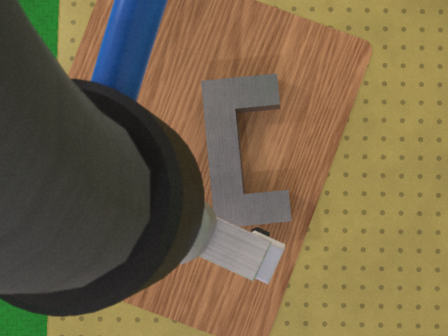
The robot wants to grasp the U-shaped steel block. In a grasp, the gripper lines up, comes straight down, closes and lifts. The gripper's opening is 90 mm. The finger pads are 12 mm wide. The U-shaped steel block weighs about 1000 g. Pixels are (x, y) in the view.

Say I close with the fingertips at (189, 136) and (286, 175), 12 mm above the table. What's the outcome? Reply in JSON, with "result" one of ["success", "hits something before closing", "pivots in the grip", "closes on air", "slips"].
{"result": "pivots in the grip"}
